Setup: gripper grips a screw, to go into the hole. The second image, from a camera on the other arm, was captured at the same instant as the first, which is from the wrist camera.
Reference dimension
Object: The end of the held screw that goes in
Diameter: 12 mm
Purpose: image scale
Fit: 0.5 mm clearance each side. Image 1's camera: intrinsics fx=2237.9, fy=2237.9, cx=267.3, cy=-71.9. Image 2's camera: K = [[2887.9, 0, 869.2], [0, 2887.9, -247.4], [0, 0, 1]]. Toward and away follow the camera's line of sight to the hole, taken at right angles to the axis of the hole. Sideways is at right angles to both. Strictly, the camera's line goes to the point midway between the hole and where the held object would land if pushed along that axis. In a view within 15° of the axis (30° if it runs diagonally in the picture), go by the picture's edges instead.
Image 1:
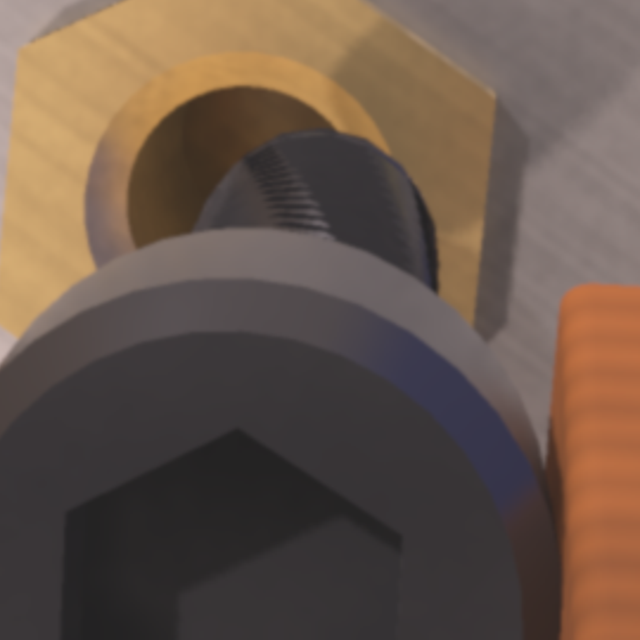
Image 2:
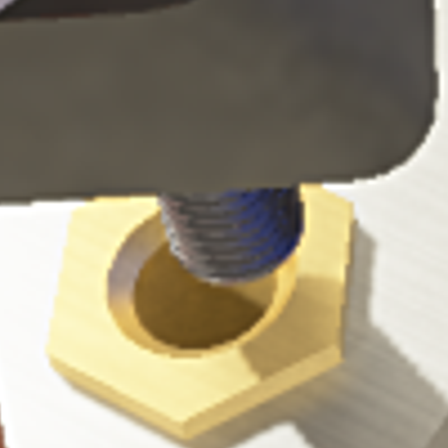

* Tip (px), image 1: (319, 244)
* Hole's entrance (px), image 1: (241, 210)
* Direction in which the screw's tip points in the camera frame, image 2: [0.00, 0.66, 0.75]
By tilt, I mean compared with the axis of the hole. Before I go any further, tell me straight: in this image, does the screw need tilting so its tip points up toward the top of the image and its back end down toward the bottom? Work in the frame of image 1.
No
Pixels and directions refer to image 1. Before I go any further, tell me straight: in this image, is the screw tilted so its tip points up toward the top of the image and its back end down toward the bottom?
Yes
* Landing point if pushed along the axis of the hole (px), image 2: (252, 274)
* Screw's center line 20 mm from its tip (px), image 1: (294, 346)
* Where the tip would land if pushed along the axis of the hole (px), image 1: (325, 220)
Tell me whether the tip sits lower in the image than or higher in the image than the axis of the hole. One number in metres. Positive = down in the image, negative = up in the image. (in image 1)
+0.0005
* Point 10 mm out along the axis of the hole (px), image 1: (224, 245)
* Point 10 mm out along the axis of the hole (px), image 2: (181, 211)
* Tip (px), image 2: (239, 229)
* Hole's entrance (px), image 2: (201, 275)
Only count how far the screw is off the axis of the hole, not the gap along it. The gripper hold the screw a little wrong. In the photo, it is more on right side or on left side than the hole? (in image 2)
Right side
